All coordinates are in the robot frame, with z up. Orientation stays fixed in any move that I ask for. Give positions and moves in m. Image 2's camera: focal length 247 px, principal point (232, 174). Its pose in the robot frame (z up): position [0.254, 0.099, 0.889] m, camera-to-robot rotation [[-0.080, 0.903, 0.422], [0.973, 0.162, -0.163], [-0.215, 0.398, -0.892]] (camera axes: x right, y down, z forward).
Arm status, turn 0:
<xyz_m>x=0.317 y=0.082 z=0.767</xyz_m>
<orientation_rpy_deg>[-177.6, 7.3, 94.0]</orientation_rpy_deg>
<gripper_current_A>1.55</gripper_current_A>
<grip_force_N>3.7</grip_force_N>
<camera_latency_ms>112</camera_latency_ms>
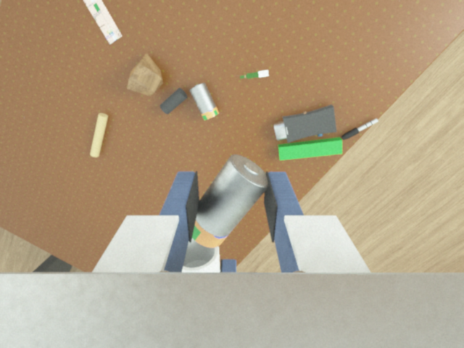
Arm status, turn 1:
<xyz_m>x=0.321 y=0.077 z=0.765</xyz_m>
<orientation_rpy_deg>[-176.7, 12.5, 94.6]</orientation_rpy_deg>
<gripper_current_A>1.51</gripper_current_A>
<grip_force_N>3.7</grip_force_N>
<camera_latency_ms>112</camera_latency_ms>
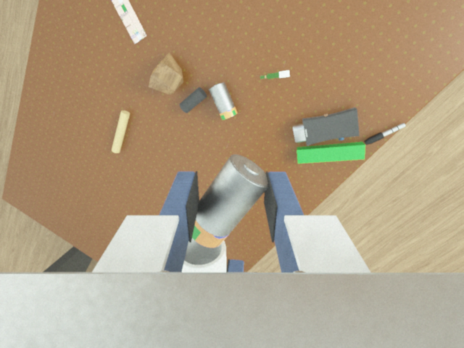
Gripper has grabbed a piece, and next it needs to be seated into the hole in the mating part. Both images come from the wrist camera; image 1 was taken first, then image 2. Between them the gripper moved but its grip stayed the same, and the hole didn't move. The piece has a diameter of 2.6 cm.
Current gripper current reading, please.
1.51 A
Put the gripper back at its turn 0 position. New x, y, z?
x=0.317 y=0.082 z=0.767
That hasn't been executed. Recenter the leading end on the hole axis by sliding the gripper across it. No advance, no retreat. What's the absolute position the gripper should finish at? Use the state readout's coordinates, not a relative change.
x=0.321 y=0.074 z=0.767
